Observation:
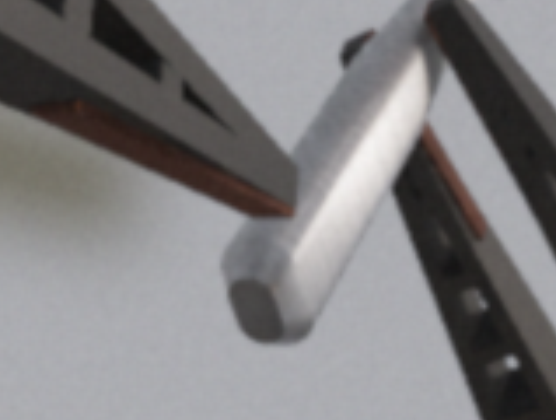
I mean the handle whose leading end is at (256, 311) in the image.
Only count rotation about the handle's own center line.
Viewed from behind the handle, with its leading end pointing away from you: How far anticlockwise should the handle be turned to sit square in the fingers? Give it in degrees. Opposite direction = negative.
-12
